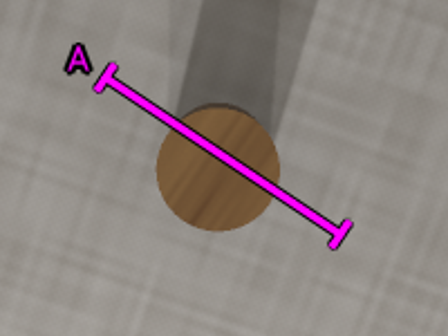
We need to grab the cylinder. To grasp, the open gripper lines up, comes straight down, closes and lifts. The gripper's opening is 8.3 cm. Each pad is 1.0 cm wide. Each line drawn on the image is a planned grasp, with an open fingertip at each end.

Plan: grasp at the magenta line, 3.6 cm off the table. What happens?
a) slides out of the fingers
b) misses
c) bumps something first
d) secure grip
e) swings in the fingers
d
